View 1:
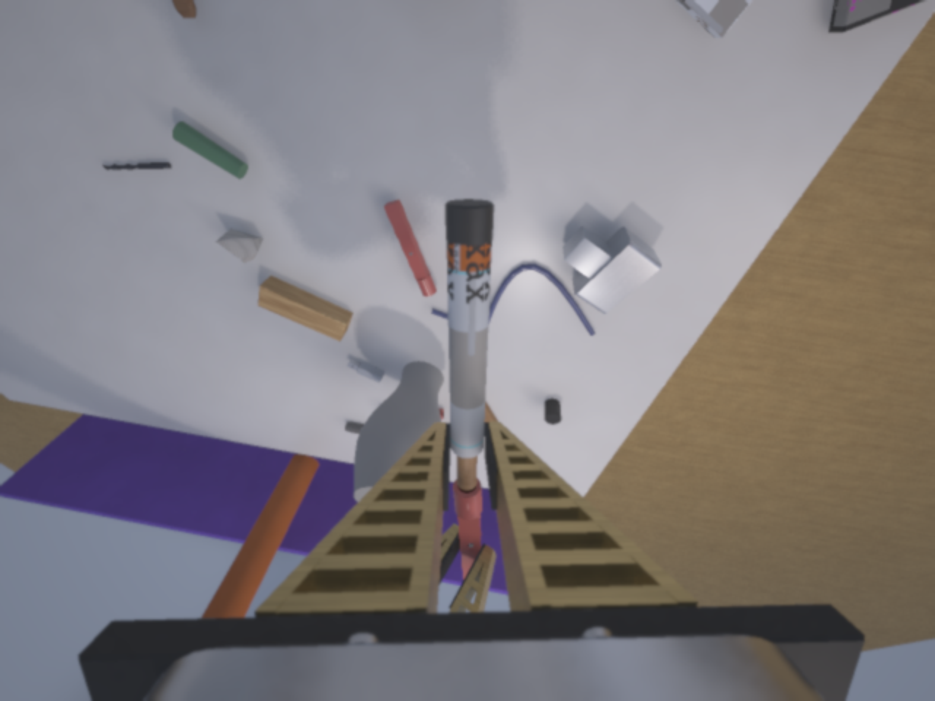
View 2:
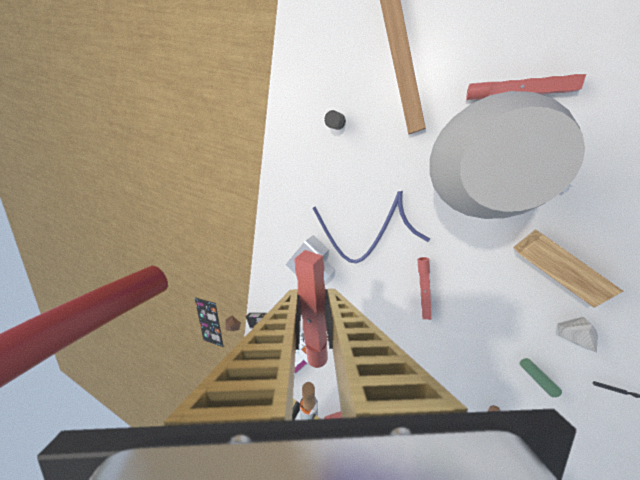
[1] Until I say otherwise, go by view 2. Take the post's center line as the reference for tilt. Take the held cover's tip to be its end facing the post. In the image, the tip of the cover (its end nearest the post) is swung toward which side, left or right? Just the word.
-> right
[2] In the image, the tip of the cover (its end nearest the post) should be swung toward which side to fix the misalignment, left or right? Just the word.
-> left
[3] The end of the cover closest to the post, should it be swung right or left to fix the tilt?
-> It should be swung left.
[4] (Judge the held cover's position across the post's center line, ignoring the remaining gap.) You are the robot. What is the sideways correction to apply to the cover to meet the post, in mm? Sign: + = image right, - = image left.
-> -6.5 mm
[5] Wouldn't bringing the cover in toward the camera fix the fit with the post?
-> Yes
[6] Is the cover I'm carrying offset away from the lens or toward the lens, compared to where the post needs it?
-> It's offset away from the lens.
